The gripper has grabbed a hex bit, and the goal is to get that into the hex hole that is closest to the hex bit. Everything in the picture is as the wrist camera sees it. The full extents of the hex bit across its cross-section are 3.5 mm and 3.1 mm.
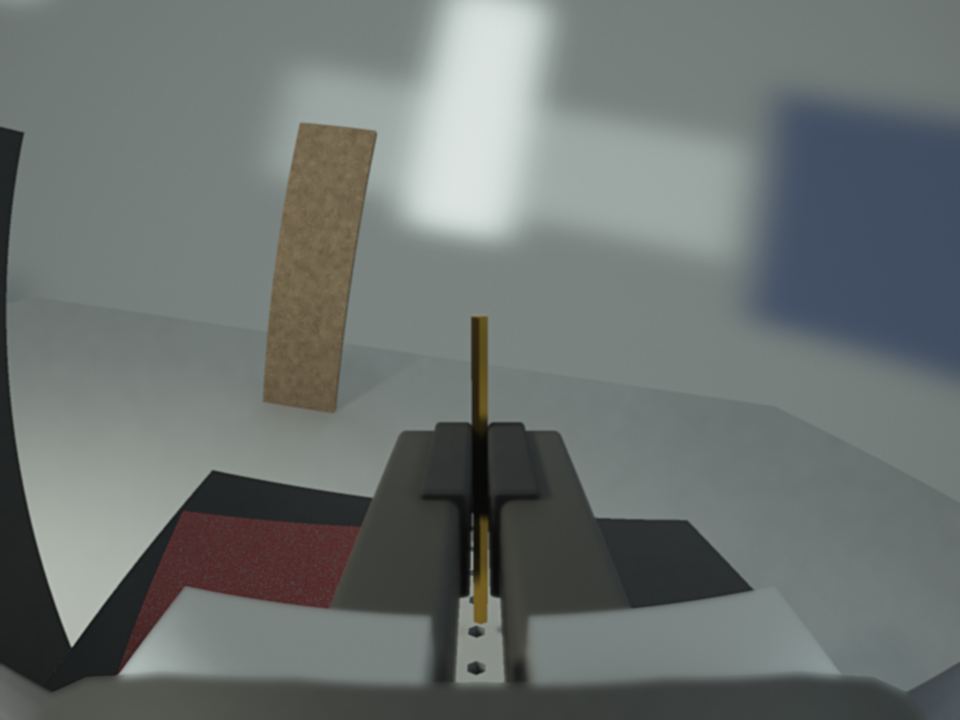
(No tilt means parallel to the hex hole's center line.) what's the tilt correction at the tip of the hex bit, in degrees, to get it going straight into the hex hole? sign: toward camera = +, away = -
-3.8°
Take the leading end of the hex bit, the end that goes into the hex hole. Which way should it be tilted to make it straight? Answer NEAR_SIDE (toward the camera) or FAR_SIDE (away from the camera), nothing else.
FAR_SIDE
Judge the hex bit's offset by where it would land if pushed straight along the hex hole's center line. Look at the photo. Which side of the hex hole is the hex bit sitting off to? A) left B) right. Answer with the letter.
B
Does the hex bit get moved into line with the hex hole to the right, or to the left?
left
